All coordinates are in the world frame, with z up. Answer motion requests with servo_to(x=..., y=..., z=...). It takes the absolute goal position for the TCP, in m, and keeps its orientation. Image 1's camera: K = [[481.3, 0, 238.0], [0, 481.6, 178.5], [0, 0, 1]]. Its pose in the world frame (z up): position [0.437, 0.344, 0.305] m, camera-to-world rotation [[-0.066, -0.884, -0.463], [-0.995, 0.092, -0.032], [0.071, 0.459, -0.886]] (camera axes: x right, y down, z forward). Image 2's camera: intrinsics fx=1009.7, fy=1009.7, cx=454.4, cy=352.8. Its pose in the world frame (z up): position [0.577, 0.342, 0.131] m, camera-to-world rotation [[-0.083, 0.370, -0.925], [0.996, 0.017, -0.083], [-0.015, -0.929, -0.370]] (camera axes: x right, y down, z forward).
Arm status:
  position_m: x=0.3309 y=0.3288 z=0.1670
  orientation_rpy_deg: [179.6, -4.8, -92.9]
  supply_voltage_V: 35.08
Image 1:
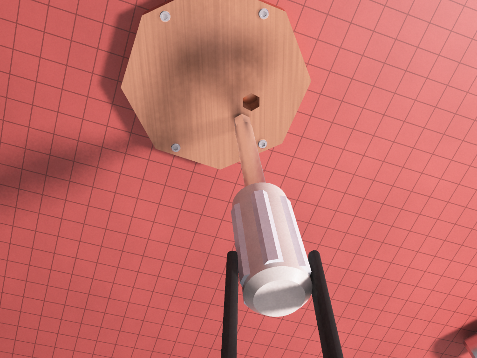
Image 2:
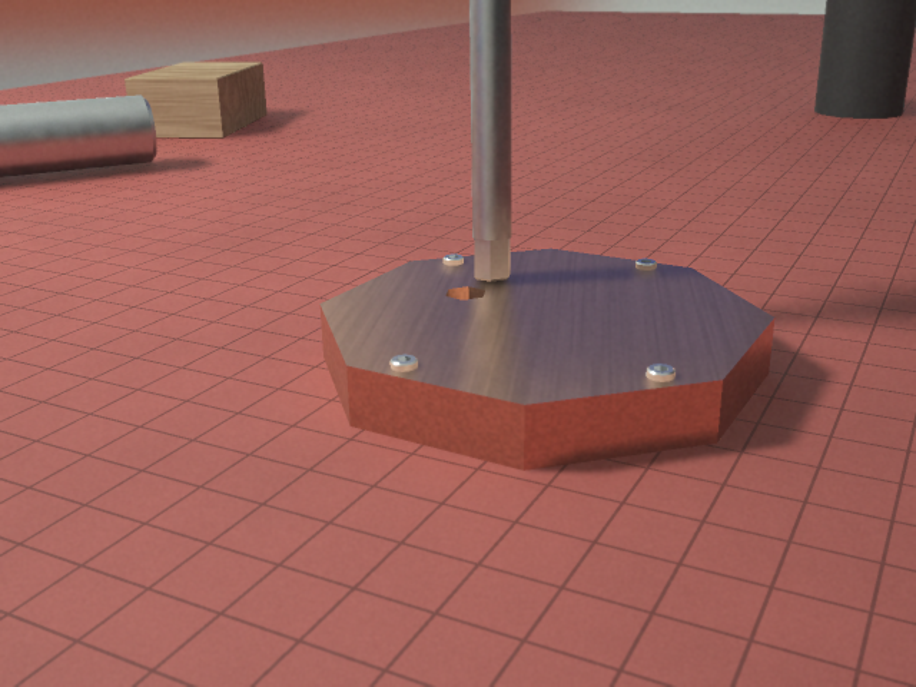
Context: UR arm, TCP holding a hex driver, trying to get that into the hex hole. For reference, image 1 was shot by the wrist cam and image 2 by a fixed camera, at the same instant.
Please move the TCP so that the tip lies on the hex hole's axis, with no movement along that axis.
servo_to(x=0.3410, y=0.3230, z=0.1670)
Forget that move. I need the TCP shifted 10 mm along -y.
servo_to(x=0.3309, y=0.3188, z=0.1670)
